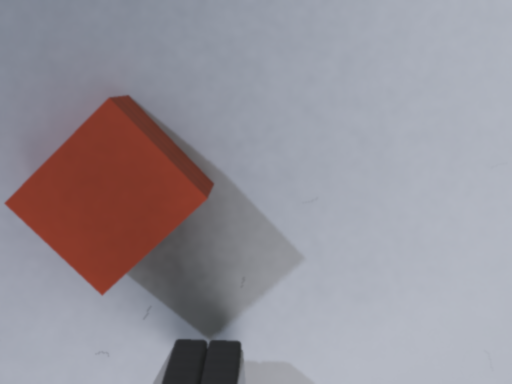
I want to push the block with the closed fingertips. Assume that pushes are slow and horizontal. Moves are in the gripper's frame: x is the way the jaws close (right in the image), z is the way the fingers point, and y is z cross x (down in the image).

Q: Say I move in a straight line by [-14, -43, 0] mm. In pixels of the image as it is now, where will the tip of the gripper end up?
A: [136, 158]

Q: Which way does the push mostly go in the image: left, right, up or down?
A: up

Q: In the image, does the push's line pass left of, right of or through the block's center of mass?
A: Right of it

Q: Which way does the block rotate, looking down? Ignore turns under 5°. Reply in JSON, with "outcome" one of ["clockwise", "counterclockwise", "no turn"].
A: {"outcome": "counterclockwise"}
